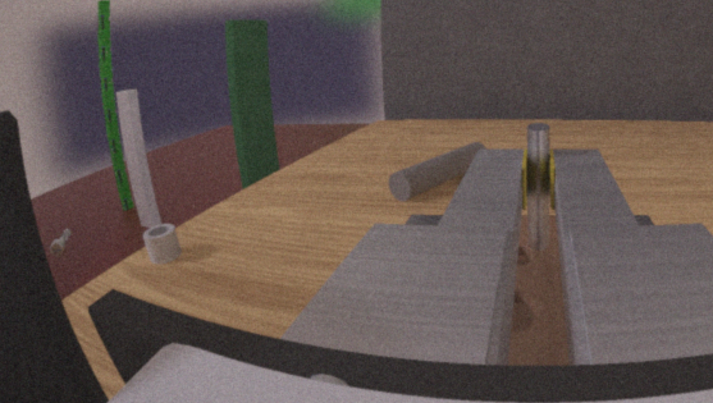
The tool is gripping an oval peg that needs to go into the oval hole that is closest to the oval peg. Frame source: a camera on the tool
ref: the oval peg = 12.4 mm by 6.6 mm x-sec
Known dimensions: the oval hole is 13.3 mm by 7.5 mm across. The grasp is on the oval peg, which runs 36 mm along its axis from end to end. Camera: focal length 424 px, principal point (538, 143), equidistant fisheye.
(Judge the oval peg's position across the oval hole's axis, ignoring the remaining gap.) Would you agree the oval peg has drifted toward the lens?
Yes
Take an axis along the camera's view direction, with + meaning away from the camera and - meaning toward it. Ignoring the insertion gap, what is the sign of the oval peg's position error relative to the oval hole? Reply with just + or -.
-
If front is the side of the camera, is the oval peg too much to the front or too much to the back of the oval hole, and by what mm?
Too much to the front, 3.8 mm.
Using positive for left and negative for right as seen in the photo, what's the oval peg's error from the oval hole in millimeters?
-5.7 mm
